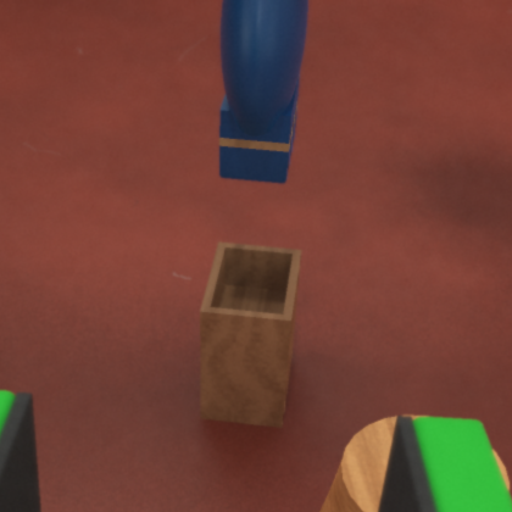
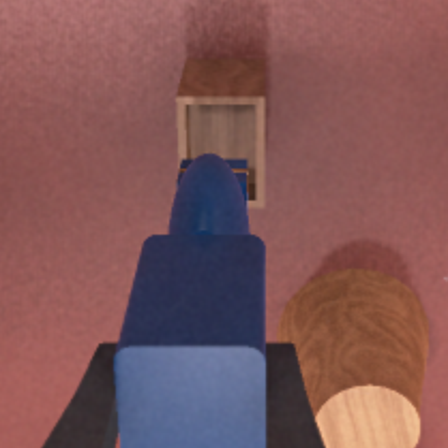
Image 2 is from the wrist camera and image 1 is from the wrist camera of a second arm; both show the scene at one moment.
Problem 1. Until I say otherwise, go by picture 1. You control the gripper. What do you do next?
It's lined up and straight, so guide it straight in.

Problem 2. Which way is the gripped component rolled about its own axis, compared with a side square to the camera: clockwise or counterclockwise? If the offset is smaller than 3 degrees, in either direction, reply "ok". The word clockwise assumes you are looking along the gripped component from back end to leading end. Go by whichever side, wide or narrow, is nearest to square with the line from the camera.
clockwise
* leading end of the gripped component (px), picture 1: (258, 156)
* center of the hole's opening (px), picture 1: (253, 279)
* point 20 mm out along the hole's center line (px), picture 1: (256, 194)
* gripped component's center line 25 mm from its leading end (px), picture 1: (264, 18)
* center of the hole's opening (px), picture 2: (221, 153)
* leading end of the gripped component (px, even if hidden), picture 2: (215, 204)
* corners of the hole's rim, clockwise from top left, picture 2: (185, 104), (256, 104), (256, 200), (188, 200)
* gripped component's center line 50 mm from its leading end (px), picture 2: (201, 333)
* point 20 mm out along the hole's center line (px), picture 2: (217, 188)
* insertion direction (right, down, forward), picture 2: [0.00, -0.46, 0.89]
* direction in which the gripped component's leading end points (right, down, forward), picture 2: [0.00, -0.46, 0.89]
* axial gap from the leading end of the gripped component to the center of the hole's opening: 28 mm
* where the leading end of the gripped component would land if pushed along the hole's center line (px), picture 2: (221, 153)
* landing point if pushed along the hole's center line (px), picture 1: (253, 279)
